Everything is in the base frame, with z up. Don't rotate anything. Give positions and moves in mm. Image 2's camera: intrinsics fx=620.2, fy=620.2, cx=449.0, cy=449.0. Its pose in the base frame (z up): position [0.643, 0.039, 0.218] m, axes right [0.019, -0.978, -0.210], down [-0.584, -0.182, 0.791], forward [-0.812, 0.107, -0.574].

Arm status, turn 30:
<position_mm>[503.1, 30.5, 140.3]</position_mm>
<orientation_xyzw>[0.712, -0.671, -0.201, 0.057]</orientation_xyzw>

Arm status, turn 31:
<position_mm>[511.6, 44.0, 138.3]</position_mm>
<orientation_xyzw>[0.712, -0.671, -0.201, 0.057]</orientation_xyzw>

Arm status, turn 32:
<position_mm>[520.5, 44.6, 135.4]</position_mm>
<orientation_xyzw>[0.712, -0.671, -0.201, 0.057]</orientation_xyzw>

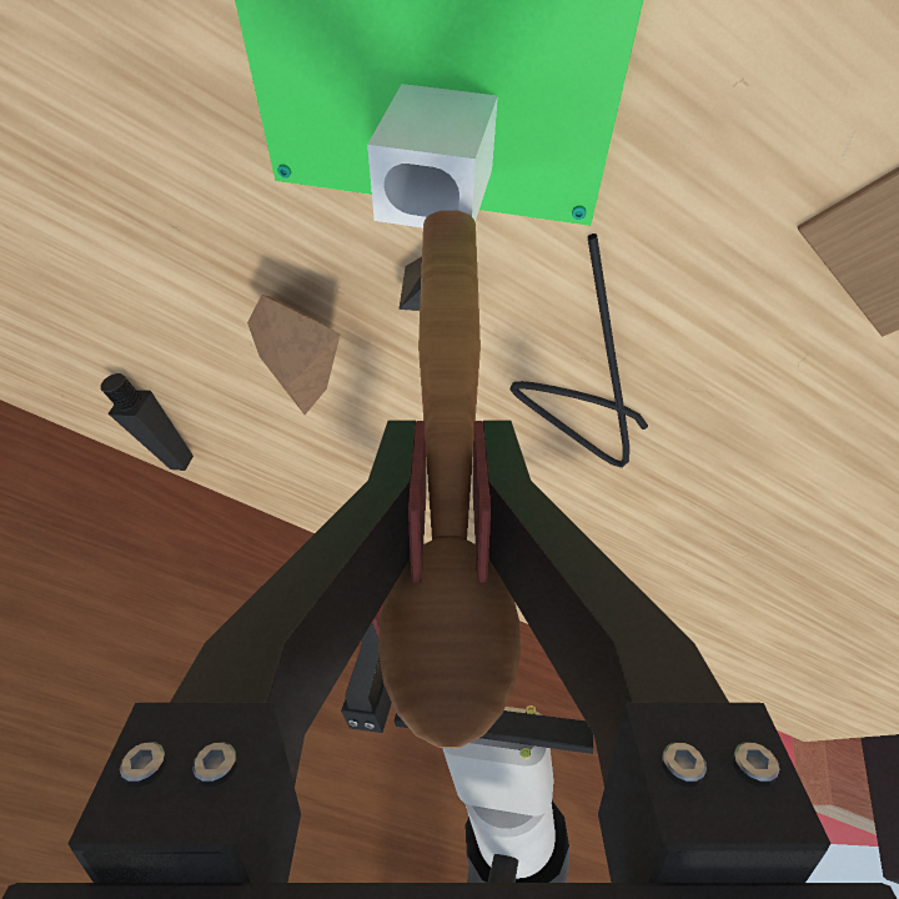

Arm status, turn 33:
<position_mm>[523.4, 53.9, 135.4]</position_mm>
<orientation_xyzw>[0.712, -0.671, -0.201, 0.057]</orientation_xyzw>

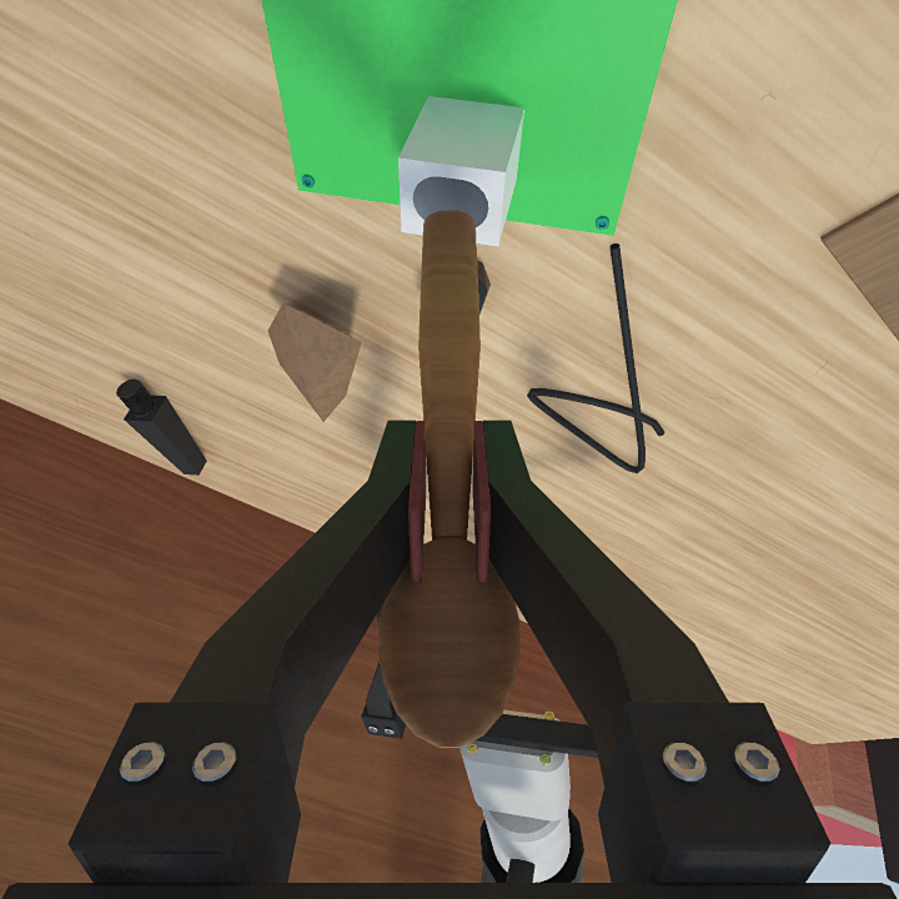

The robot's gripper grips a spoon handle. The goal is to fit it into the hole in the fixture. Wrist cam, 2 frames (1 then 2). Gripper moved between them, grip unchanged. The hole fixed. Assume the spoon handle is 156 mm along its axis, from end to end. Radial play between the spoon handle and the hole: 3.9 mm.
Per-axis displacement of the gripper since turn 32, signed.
[2.9, 9.3, 0.0]
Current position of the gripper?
[523.4, 53.9, 135.4]
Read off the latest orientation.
[0.712, -0.671, -0.201, 0.057]
